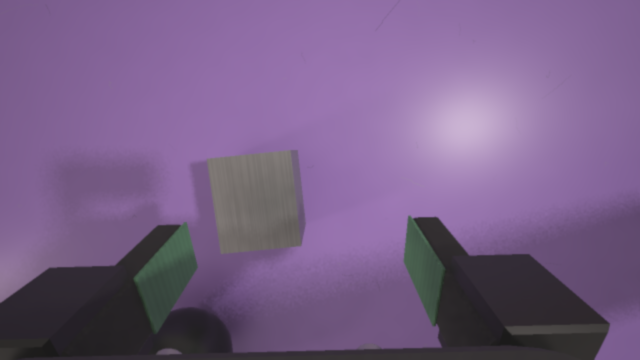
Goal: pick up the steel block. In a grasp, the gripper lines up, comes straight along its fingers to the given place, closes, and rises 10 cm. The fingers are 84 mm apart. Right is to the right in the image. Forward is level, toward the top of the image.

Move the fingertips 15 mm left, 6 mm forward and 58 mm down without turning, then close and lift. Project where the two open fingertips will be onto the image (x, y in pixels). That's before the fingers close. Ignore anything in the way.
[213, 201] and [351, 197]

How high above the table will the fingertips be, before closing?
38 mm

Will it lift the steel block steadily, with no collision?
Yes

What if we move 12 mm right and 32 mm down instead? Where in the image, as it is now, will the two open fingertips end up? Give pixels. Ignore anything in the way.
[245, 223] and [409, 218]

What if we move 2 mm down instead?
[195, 243] and [403, 237]
